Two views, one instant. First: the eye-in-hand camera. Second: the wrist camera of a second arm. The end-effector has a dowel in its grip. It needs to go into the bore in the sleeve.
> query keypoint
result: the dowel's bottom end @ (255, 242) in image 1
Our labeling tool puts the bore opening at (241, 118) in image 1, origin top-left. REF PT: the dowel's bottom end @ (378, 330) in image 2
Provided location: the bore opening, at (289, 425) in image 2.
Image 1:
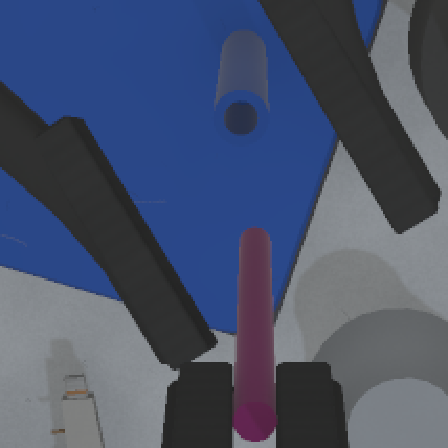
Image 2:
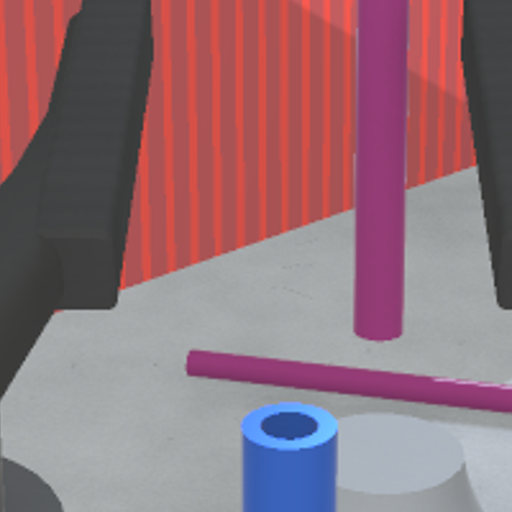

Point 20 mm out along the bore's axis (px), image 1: (239, 147)
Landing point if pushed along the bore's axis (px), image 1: (255, 240)
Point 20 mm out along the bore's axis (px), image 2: (289, 227)

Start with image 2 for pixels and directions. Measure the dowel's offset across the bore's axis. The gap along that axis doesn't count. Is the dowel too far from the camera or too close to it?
Too far from the camera, by 18.6 mm.

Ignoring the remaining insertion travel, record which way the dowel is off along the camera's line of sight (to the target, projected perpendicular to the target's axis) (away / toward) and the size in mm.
Away, 18.6 mm

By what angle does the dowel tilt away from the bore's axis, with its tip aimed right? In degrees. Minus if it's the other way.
0
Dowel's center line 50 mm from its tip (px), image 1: (254, 354)
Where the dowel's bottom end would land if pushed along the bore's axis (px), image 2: (378, 342)
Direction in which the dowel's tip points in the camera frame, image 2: [0.00, 0.96, 0.28]

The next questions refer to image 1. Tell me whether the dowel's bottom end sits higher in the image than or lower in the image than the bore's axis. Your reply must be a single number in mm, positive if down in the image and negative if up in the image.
20.4

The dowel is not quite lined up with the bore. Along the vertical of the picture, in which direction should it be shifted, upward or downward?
Upward

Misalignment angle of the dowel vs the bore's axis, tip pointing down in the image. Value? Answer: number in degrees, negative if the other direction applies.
0

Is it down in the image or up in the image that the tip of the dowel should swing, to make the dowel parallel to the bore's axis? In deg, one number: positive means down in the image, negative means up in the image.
0
